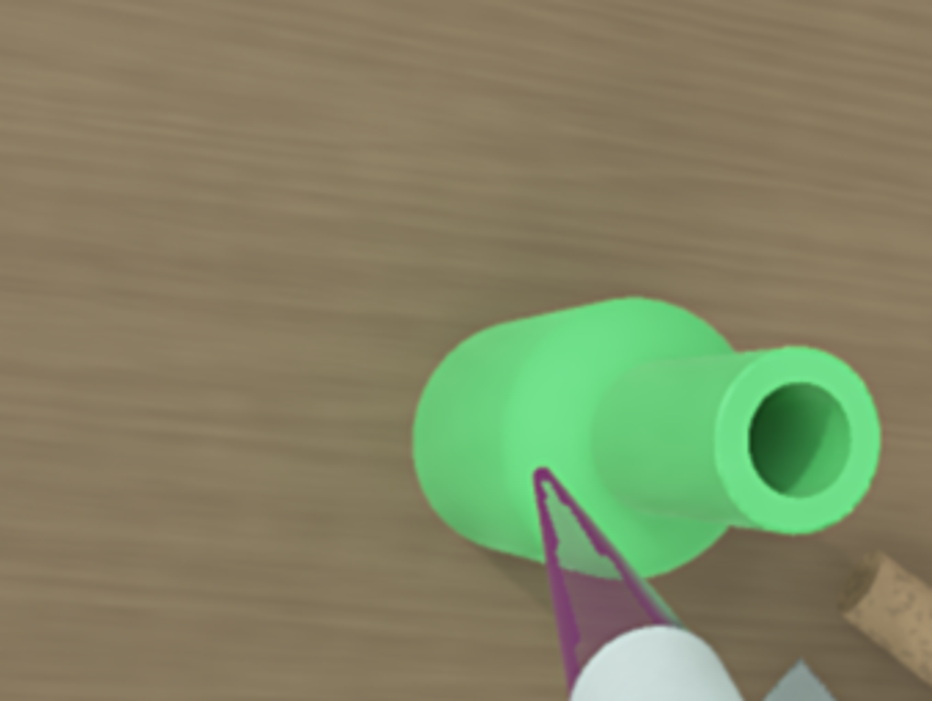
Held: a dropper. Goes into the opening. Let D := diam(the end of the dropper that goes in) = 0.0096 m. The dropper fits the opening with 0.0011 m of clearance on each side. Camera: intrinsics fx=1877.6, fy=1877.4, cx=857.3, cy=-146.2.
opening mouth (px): [799, 439]
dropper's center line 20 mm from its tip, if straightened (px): [601, 482]
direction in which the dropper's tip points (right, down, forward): [-0.30, 0.02, 0.95]

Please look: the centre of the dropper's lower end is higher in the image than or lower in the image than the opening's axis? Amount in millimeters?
4.5 mm lower

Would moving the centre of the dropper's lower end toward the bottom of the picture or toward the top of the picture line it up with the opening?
up

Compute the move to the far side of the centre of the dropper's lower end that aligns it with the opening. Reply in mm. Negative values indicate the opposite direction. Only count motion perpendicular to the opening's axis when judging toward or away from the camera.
+32.0

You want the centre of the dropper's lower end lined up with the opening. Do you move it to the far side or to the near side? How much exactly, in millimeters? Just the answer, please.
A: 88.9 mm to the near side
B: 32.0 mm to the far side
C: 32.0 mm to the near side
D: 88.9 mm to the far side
B

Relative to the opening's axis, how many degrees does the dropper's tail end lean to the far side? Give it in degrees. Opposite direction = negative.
-3.7

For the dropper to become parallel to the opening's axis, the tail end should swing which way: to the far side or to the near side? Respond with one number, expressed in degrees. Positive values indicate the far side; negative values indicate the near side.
+3.7
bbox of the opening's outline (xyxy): [747, 381, 851, 498]
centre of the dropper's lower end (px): [542, 476]

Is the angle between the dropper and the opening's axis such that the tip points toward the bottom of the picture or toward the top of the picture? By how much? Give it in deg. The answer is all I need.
15.4° up

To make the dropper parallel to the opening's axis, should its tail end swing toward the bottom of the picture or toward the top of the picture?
up
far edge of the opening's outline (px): [851, 442]
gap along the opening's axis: 19.7 mm
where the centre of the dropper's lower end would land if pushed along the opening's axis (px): [494, 471]
